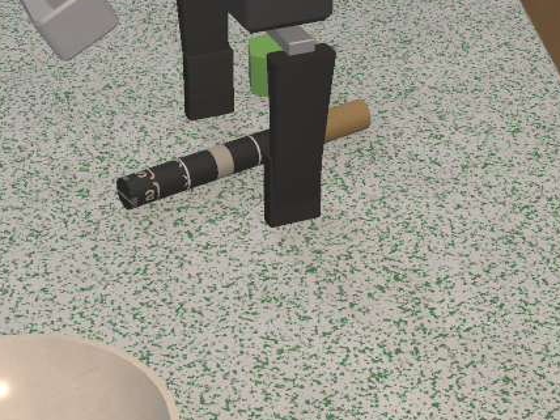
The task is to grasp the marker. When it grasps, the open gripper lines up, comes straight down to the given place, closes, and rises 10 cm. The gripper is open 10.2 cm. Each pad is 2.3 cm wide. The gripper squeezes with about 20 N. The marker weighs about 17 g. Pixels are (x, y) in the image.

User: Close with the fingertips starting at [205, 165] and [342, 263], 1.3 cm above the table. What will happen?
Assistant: A finger hits the marker on the way in.
